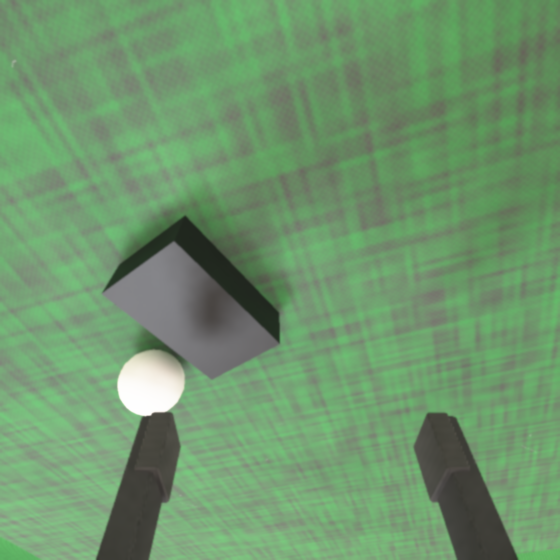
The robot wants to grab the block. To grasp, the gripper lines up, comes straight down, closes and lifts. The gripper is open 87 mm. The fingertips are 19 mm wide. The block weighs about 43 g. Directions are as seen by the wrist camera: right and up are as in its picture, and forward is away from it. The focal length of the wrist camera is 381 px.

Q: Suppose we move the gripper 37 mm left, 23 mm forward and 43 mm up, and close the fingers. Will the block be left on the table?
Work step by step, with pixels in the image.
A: Open fingertips: (103, 304) and (310, 305)
Their height above the table: 11 mm
Way in: clear.
The fingers overlap it by 10 mm from their tips.
Width at the pads: 45 mm
Once gripped, the pads press on it about 5° from head-on.
Weight: about 43 g
Center of mass: (199, 304), 1 mm horizontally from the middle of where it's gripped
The pads can hold that.
Answer: No

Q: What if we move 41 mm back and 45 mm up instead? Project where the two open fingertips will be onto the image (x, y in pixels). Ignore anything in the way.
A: (133, 312) and (478, 315)

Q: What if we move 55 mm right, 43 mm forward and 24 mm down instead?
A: (320, 445) and (503, 446)

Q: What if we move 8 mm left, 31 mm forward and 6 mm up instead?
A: (178, 387) and (375, 387)

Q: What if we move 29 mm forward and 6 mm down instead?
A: (195, 417) and (394, 418)

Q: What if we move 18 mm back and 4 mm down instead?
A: (162, 466) and (439, 466)

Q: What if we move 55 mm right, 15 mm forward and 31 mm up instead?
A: (325, 336) and (541, 337)
